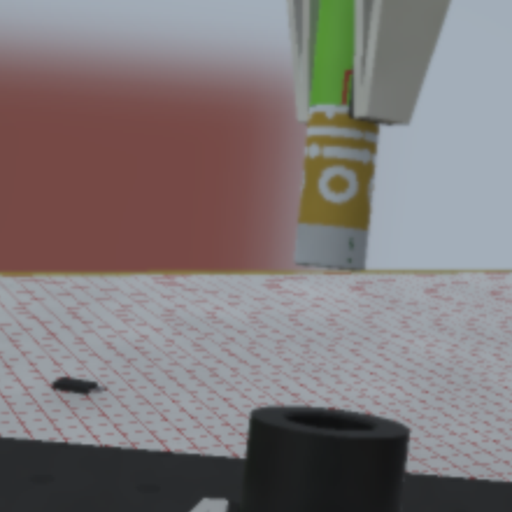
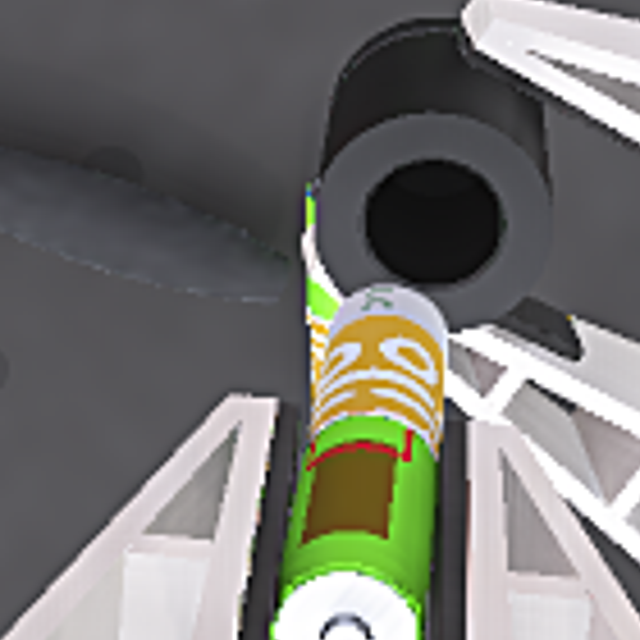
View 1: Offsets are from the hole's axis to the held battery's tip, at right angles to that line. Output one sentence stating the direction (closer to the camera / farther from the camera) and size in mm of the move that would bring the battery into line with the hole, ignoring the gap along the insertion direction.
Move it 2 mm closer to the camera.
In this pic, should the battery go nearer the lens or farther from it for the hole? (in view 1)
Nearer
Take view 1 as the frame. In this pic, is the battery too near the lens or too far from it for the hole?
Too far
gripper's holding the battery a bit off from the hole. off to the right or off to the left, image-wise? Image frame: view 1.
to the left
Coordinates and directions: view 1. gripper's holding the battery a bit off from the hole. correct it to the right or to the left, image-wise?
to the right
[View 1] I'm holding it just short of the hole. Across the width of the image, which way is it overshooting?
To the left.
